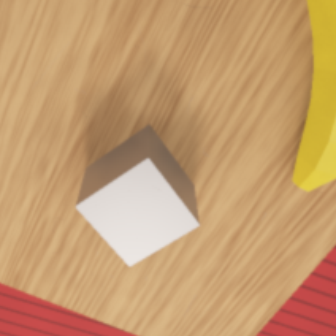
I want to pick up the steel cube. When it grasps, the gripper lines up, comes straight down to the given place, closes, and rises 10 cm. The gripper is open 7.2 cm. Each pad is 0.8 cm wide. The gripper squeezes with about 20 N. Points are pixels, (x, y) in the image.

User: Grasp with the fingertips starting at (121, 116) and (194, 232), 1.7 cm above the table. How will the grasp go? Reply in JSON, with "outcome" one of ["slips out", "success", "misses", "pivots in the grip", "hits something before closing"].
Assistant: {"outcome": "success"}
